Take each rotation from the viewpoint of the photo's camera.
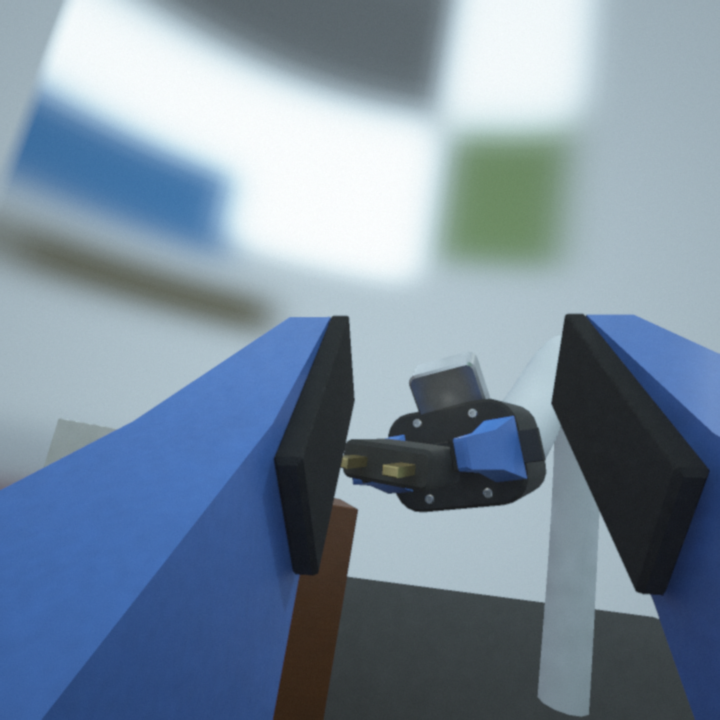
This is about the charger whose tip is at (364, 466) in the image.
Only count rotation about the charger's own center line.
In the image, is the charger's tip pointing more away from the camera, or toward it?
toward
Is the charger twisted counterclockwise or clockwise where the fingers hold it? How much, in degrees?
clockwise, 16°
